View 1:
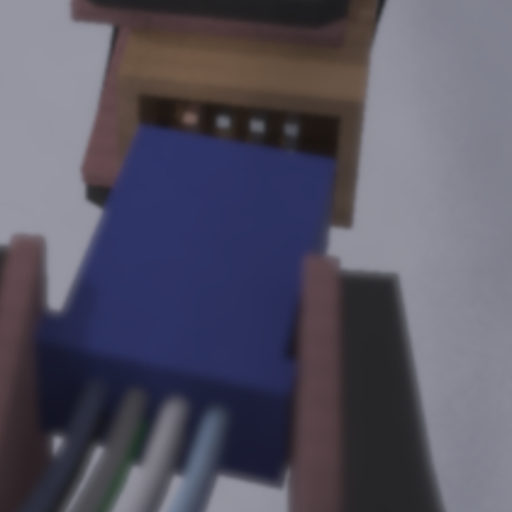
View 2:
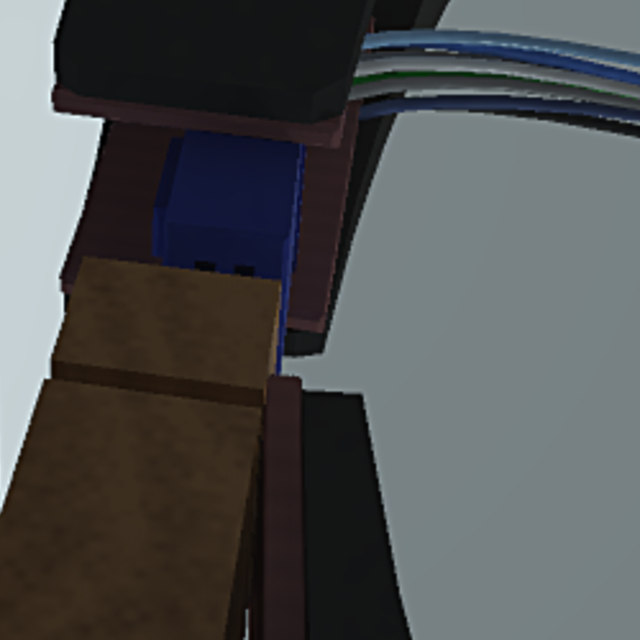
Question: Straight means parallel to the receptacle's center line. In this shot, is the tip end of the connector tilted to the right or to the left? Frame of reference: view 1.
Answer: It's tilted to the right.

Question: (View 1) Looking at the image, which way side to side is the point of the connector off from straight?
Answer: Right

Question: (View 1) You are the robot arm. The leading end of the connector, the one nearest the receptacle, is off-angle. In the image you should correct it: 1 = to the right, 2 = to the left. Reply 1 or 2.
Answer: 2

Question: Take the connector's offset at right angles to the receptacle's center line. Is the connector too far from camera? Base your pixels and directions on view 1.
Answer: No

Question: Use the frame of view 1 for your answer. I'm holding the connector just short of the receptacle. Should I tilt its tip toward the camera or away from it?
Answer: Away from the camera.
